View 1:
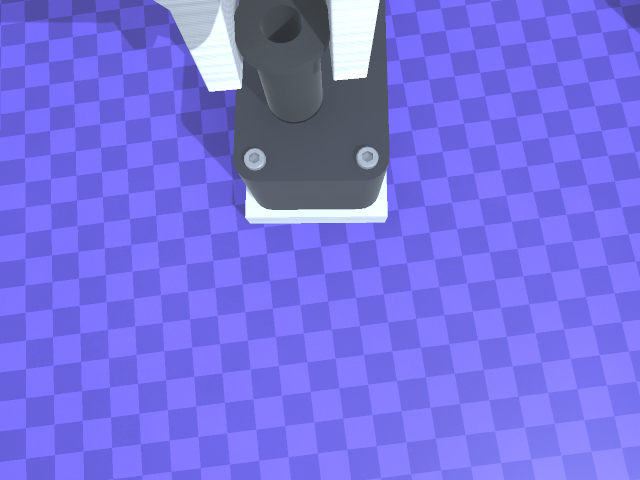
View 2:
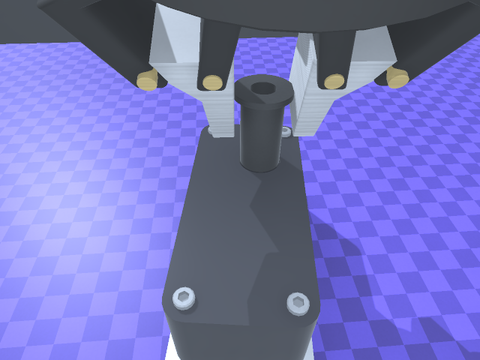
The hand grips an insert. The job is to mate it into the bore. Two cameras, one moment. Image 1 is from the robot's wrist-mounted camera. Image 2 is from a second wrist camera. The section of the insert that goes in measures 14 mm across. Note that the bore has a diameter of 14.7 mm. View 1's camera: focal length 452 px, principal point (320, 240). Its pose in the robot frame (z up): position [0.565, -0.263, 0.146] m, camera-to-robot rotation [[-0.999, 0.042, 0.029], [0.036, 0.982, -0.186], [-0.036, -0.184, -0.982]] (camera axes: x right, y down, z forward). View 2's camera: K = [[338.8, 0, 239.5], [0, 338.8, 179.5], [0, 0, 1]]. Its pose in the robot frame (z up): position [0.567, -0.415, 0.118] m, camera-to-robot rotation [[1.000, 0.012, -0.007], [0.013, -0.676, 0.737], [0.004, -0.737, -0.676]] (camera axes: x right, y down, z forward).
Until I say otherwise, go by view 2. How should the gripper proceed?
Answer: It's lined up and straight, so guide it straight in.
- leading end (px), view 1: (294, 95)
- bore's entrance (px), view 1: (294, 96)
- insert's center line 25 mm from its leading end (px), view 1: (283, 32)
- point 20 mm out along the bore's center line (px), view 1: (286, 48)
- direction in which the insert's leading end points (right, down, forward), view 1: [0.04, 0.18, 0.98]
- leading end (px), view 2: (259, 159)
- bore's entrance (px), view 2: (259, 159)
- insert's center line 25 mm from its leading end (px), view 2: (263, 96)
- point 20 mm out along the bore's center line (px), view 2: (262, 110)
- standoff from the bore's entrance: 0.2 mm
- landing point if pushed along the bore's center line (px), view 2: (259, 159)
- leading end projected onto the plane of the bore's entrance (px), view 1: (294, 96)
